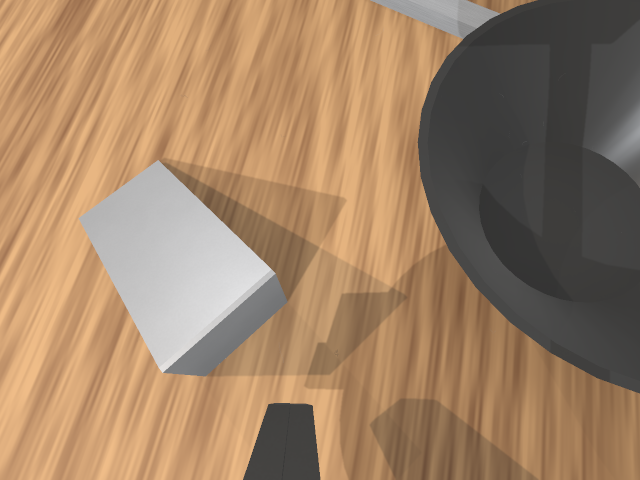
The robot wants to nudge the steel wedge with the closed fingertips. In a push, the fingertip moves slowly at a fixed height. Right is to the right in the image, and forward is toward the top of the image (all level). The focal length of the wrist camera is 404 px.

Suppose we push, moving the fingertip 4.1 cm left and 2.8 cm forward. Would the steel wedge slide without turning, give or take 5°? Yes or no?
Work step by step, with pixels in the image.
The push goes from (291, 415) to (173, 325).
In the image, it goes mostly left.
The center of mass is at (188, 272). Projected to the push's height, it's at (170, 256).
The push's line passes below the center of mass.
Pushing left, below the center of mass, turns it clockwise.
Answer: No

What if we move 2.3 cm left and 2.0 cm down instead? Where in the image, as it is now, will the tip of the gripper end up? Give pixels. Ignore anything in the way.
(231, 411)
